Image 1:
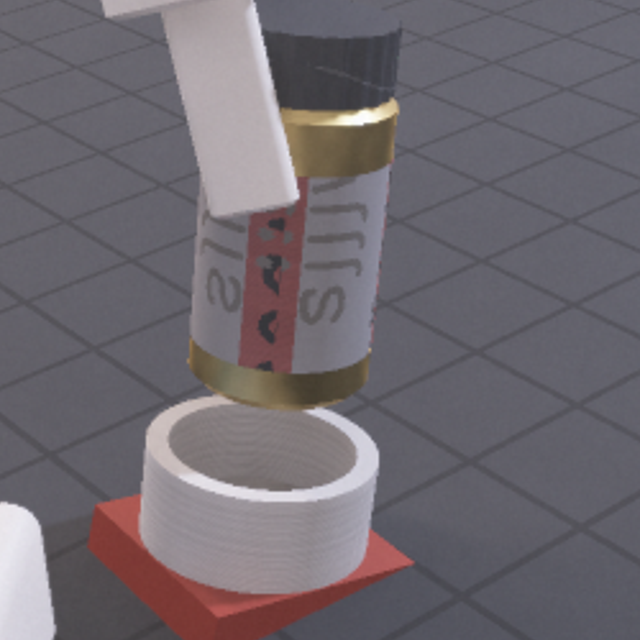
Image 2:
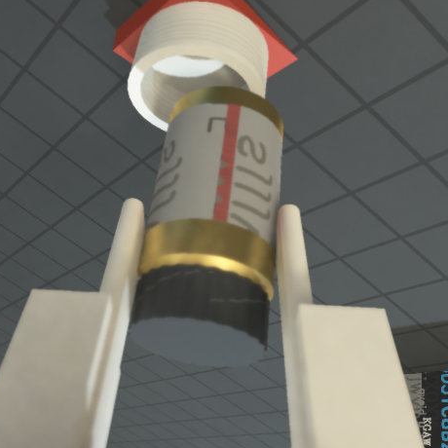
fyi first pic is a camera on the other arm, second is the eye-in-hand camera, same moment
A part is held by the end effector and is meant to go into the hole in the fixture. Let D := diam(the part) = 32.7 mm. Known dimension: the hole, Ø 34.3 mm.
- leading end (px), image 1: [277, 376]
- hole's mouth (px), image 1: [263, 445]
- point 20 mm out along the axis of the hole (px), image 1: [274, 343]
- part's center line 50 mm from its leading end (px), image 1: [301, 109]
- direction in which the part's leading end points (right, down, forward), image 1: [-0.09, 0.90, 0.43]
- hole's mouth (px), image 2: [195, 96]
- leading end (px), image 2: [226, 121]
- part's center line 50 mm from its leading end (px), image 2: [205, 277]
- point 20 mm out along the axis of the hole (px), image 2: [185, 148]
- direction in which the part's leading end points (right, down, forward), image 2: [0.16, -0.80, 0.57]
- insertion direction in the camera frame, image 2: [0.16, -0.82, 0.55]
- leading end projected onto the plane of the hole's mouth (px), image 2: [229, 98]
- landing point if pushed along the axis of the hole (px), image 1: [272, 420]
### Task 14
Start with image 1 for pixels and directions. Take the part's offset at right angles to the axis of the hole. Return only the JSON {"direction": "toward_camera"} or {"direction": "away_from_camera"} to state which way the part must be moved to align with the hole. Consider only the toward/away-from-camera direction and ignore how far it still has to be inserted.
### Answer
{"direction": "toward_camera"}
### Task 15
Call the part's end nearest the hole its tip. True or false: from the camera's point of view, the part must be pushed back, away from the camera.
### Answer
False
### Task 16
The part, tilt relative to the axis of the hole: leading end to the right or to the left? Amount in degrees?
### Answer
right, 1 degree
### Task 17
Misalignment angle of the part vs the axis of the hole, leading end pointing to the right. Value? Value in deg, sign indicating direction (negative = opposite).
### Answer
1
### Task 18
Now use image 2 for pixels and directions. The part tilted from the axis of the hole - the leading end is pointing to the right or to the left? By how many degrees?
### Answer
0 degrees
